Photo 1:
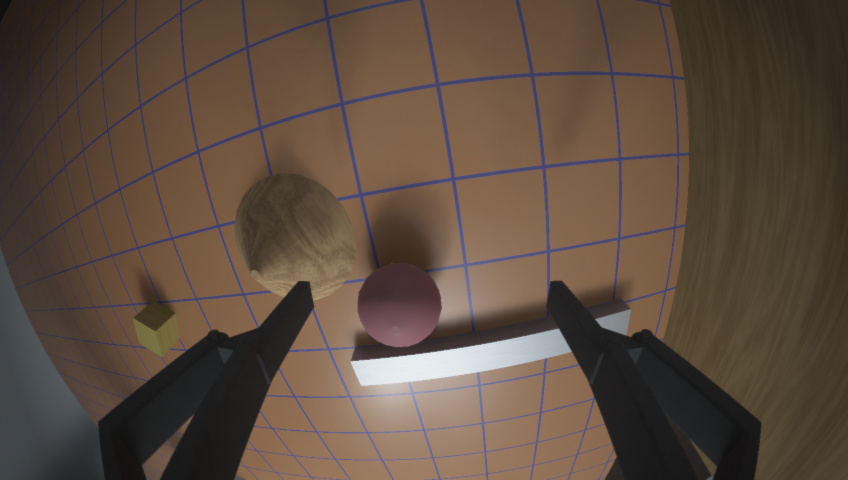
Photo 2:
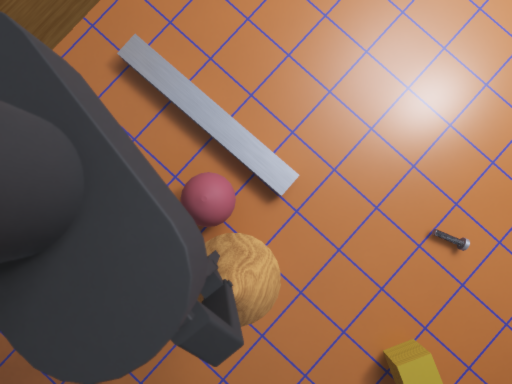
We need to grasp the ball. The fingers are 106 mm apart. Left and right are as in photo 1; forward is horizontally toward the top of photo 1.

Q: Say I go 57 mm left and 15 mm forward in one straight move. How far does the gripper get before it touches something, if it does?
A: All the way
